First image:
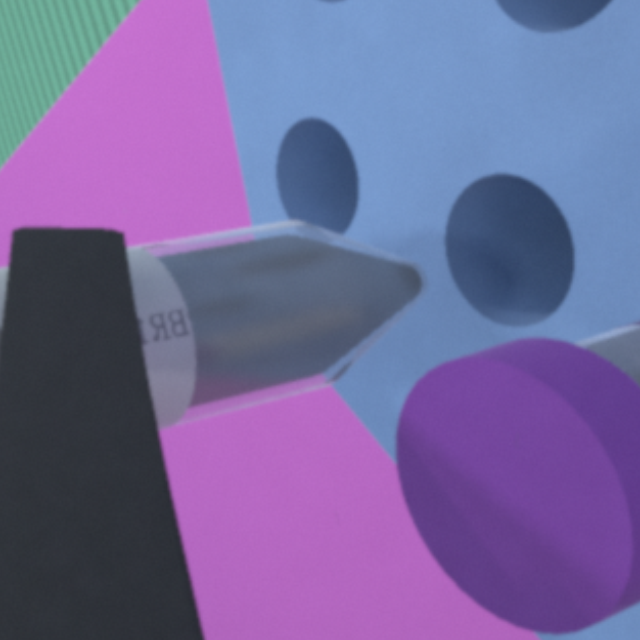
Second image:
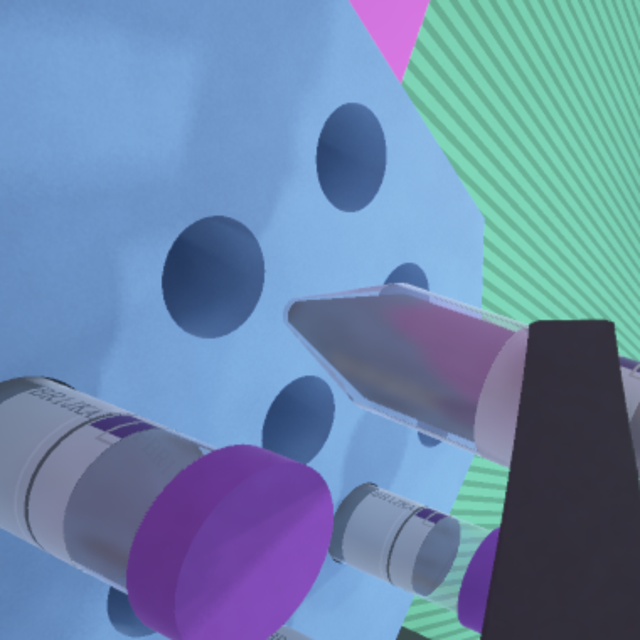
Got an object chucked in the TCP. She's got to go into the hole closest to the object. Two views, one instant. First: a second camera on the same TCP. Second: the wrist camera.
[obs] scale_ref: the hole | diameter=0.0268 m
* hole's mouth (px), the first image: (505, 251)
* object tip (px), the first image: (412, 281)
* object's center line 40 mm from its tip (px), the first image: (206, 325)
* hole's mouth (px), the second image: (217, 278)
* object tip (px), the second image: (294, 312)
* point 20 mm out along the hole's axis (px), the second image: (288, 299)
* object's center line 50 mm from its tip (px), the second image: (508, 391)
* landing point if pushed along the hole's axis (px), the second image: (210, 287)
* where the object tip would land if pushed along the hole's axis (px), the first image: (517, 252)

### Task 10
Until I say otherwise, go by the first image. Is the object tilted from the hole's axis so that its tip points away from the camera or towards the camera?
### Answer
away

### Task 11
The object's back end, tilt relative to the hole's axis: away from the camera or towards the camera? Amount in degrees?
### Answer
towards, 3°

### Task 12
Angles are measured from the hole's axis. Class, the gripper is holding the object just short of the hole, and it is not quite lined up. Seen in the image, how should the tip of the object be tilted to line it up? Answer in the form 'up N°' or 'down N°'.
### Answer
up 3°

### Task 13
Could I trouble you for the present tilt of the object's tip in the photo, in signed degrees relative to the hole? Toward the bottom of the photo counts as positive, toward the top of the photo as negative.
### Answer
+3°

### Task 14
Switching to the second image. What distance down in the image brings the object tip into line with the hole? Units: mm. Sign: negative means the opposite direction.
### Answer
-2.3

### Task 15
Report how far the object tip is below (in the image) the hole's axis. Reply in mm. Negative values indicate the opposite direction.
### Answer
2.3

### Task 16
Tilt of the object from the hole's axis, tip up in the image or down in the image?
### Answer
up

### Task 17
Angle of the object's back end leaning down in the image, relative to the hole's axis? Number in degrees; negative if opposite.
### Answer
3

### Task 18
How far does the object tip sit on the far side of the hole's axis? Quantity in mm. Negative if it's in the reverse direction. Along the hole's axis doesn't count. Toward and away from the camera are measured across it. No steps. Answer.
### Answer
-1.0
